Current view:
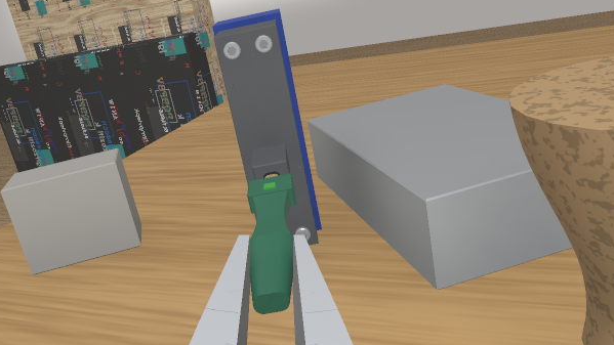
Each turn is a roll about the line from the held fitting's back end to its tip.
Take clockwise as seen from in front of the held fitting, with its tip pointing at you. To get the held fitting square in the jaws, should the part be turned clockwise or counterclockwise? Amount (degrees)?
Counterclockwise, 12 deg
